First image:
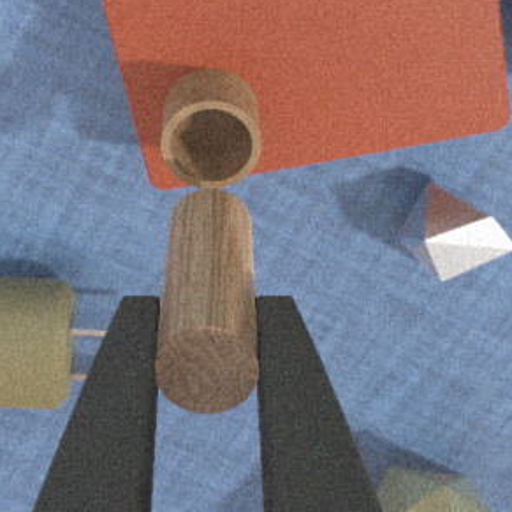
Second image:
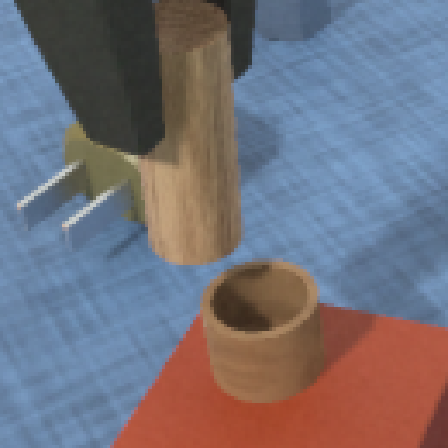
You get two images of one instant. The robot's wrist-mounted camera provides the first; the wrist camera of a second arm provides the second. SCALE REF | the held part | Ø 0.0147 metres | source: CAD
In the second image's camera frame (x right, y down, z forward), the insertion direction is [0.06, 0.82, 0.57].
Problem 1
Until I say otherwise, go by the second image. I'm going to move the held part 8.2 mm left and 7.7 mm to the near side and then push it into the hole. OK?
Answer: Not yet. That move goes the wrong way. Tilt the held part's rear end 3° left, pivoting on its tip. Move the held part 8.2 mm right and 7.7 mm to the near side. Then guide it straight in.
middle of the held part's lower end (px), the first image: (210, 224)
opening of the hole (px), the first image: (211, 145)
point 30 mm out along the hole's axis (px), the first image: (211, 244)
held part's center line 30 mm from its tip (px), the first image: (207, 331)
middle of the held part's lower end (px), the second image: (196, 234)
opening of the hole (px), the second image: (259, 298)
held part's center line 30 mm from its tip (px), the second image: (180, 75)
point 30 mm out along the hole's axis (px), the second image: (236, 143)
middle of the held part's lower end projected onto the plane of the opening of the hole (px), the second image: (203, 275)
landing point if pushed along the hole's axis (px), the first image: (210, 198)
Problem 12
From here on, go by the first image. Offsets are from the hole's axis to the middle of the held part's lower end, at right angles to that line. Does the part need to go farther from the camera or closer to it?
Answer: Closer to the camera, by 11.2 mm.
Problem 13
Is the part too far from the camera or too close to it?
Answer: Too far from the camera, by 11.2 mm.
